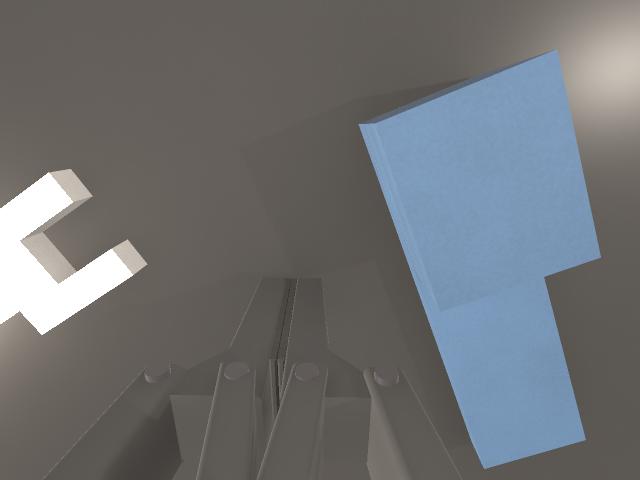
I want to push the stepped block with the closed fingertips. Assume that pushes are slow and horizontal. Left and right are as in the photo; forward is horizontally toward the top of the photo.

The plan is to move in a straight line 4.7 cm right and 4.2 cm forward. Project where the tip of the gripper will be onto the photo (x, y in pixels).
(462, 161)

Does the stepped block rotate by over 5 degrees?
Yes
